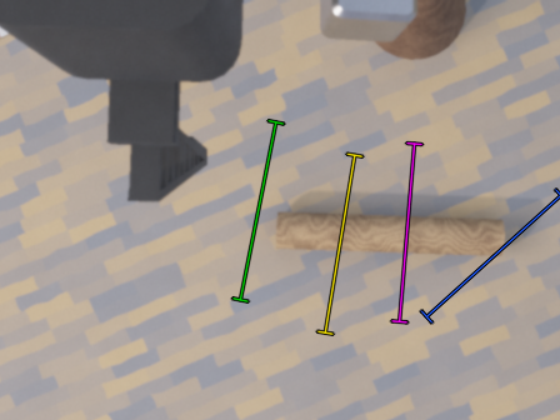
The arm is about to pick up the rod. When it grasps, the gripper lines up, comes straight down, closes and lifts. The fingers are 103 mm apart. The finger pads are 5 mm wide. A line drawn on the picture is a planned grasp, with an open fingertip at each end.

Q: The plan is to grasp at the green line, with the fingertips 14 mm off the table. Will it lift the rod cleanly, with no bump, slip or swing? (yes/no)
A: no
